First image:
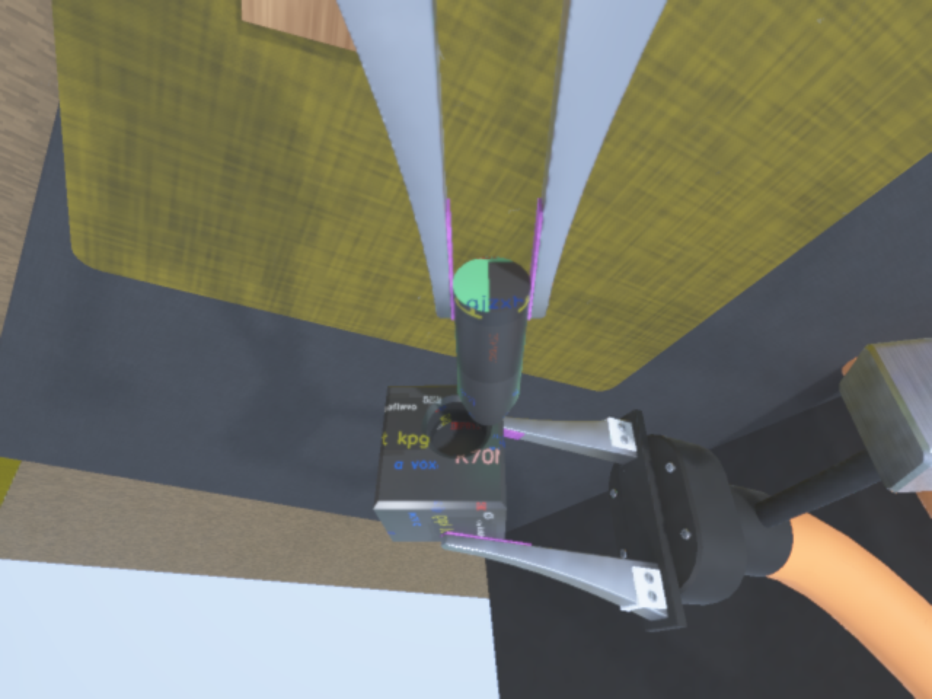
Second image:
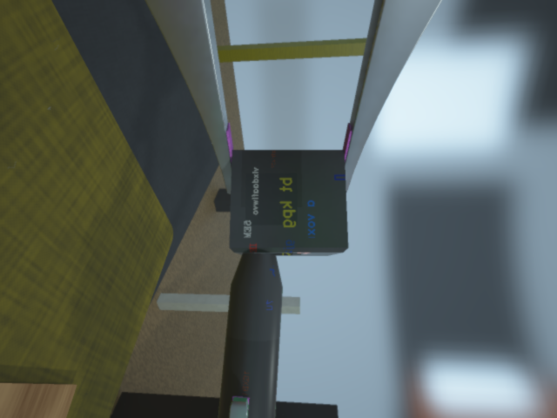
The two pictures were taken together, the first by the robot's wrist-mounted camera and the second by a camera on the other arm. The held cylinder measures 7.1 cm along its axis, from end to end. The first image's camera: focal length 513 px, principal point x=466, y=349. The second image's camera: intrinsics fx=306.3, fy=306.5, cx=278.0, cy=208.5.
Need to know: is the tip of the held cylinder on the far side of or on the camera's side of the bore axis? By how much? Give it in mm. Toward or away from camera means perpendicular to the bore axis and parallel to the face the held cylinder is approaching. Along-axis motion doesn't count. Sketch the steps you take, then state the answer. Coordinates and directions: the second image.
The second image: tip at x=259, y=254, bore at x=275, y=254
The first image: tip at x=487, y=408, bore at x=456, y=425
Let g be the gap along the axis, d the offset away from the second image's camera, and s the offset to the right in the second image
s ≈ -7.6 mm
In the second image it looks 0.2 mm out along the axis: 1.0 g + 0.04 d = 0.2
In the first image it looks 13.6 mm across the axis (right is positive): -0.99 d - 0.17 s = 13.6
Solving: g = 0.7 mm, d = -12.4 mm
So: camera's side, 12.4 mm

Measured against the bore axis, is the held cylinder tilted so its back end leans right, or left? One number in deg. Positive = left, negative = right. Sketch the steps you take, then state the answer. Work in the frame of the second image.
Tip at x=259, y=254
50 mm back along its center line: x=250, y=371
If it were straight, that would be at x=258, y=370
The difference has a component of 7.6 px left
At about 2.31 px/mm, that's 7.6 / 2.31 = 3.3 mm
Its back end leans asin(3.3 / 50) = 4° that way, so its tip points right
So: +4

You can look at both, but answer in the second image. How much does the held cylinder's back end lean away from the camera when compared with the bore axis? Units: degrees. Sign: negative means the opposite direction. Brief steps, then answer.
Tip at x=259, y=254
50 mm back along its center line: x=250, y=371
If it were straight, that would be at x=258, y=370
The difference has a component of 0.9 px towards the camera
At about 0.77 px/mm, that's 0.9 / 0.77 = 1.2 mm
Its back end leans asin(1.2 / 50) = 1° that way, so its tip points away from the camera
So: -1

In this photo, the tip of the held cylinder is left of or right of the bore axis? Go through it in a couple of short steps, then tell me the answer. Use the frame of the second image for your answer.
Tip at x=259, y=254, bore at x=275, y=254
Gap along the axis ≈ 0.7 mm
Pushed straight in, it lands at x=259, y=253
Its miss has a component of 15.7 px left
Scale that way ≈ 2.05 px/mm
Offset = 15.7 / 2.05 = 7.7 mm
So: left
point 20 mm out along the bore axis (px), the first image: x=453, y=401
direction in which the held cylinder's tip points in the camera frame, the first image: [0.02, 0.62, 0.78]
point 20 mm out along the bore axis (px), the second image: x=275, y=294
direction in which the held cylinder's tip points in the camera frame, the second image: [0.06, -0.98, 0.21]
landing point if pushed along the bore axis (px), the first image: x=487, y=409
